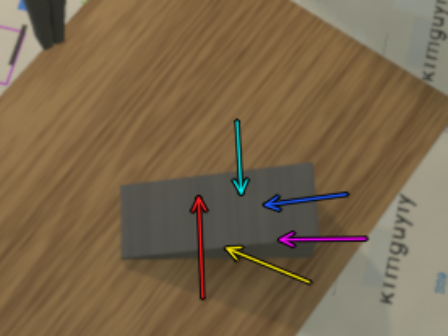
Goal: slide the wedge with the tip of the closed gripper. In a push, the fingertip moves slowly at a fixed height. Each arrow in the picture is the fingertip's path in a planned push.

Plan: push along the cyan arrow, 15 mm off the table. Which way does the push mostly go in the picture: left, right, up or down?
down

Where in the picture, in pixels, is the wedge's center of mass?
[242, 214]

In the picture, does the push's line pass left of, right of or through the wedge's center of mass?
Through it

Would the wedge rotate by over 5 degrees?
No
